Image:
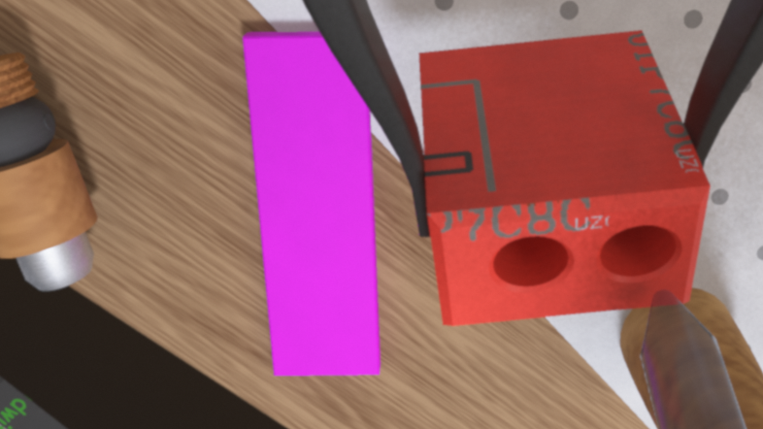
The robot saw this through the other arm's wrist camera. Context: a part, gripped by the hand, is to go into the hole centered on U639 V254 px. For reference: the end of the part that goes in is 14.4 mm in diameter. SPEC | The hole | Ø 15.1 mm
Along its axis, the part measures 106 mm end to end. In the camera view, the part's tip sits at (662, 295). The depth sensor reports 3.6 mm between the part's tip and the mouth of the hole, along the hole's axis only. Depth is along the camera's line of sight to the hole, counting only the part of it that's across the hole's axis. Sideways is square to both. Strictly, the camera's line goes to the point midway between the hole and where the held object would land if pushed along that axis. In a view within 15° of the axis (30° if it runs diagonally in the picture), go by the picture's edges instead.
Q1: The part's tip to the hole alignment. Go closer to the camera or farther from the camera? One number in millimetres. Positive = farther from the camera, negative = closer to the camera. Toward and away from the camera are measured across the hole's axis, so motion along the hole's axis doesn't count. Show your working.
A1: Leading end at (662, 295), hole at (639, 254)
Gap along the axis ≈ 3.6 mm
Pushed straight in, it lands at (657, 281)
Its miss has a component of 30.5 px farther from the camera
Scale that way ≈ 3.17 px/mm
Offset = 30.5 / 3.17 = 9.6 mm
So: -9.6
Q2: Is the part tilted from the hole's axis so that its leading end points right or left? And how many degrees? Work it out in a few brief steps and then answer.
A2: Leading end at (662, 295)
20 mm back along its center line: (688, 383)
If it were straight, that would be at (690, 381)
The difference has a component of 2.8 px left
At about 5.61 px/mm, that's 2.8 / 5.61 = 0.5 mm
Its tail end leans asin(0.5 / 20) = 1° that way, so its leading end points right
So: right, 1°
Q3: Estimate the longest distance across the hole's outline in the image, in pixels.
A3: 78 px
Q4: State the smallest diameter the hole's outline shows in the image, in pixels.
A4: 49 px
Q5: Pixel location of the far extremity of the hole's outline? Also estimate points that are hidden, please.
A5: (646, 277)
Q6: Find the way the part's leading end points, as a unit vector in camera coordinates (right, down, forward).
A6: [-0.04, -0.69, 0.72]
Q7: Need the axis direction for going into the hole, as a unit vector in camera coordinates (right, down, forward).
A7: [-0.05, -0.66, 0.75]
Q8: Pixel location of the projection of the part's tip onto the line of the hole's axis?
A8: (643, 268)
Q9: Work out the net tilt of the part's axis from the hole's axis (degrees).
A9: 2°
